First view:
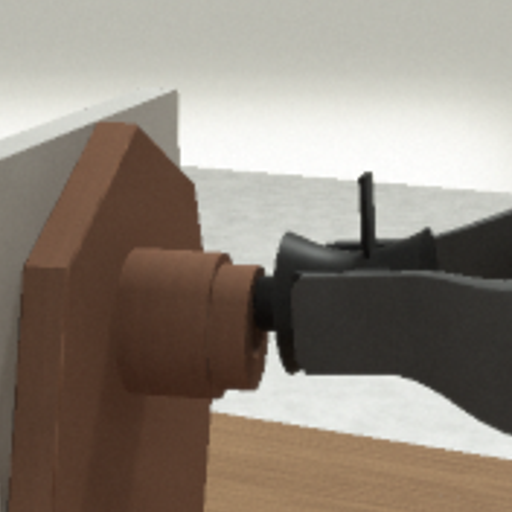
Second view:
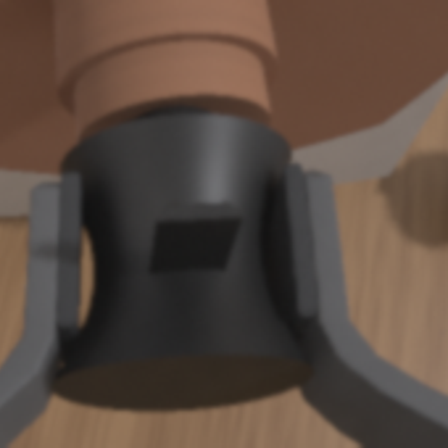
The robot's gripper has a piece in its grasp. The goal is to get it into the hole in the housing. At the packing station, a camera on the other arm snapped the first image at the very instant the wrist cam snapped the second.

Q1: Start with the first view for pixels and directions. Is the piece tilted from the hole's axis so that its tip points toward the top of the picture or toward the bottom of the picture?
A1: Down

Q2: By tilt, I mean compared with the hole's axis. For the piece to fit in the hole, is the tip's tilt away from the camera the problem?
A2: Yes

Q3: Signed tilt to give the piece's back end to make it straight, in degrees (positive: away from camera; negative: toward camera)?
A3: +4.7°

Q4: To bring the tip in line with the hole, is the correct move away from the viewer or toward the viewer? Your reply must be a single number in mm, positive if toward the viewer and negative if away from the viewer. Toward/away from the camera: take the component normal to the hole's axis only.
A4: -1.7

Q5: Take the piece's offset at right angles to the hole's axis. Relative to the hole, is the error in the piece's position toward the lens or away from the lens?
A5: Toward the lens
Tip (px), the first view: x=260, y=304
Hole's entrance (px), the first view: x=257, y=329
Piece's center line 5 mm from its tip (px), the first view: x=286, y=303
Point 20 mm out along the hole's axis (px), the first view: x=363, y=335
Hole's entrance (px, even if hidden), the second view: x=174, y=136
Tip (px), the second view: x=174, y=125
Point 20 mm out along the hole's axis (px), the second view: x=190, y=293
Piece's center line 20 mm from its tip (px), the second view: x=180, y=286
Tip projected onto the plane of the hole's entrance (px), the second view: x=173, y=120
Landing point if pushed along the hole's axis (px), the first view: x=257, y=304

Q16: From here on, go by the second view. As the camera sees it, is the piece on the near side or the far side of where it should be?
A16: the near side

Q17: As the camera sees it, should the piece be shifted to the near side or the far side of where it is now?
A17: the far side
